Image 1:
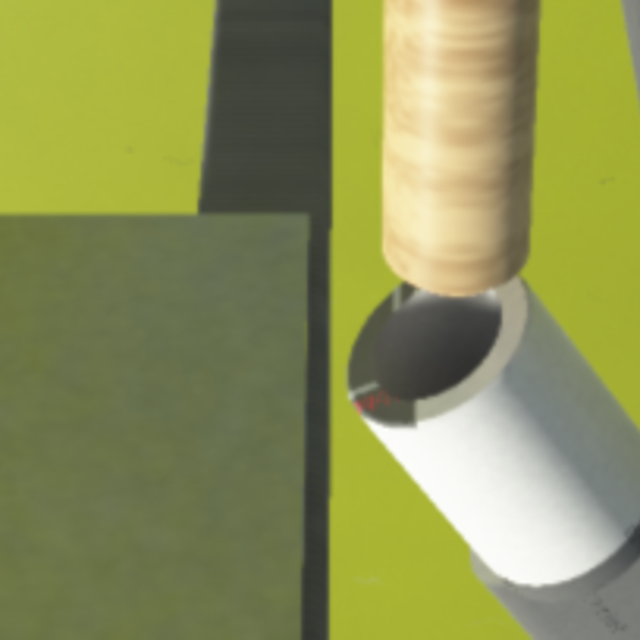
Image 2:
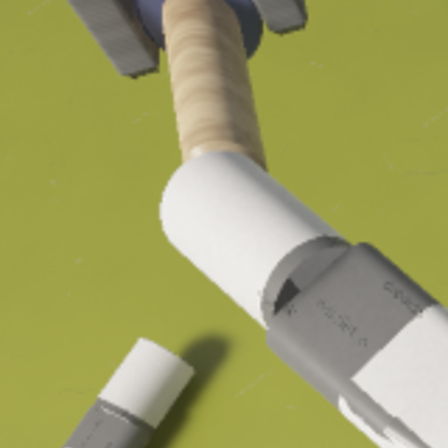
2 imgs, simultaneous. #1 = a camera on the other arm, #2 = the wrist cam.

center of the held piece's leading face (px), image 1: [436, 338]
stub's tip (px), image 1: [455, 258]
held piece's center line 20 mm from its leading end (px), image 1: [563, 496]
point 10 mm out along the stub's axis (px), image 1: [453, 362]
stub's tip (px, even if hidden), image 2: [228, 180]
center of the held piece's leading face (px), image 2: [217, 206]
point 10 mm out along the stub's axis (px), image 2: [238, 235]
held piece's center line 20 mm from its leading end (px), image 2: [314, 291]
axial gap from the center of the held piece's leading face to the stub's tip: 6.0 mm
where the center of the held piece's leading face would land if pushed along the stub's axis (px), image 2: [211, 173]
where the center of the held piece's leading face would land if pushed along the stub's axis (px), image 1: [437, 275]

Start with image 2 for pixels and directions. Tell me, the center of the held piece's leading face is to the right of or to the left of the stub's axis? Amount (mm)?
left, 2.0 mm

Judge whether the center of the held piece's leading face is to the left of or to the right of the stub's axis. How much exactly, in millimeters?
left, 2.0 mm

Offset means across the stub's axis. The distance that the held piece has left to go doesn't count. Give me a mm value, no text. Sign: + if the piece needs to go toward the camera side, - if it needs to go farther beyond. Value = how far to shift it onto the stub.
-1.1

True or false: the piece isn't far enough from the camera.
True

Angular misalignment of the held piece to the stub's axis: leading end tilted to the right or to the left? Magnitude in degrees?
left, 29 degrees

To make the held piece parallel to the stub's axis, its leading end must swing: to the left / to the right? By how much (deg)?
right, 29 degrees
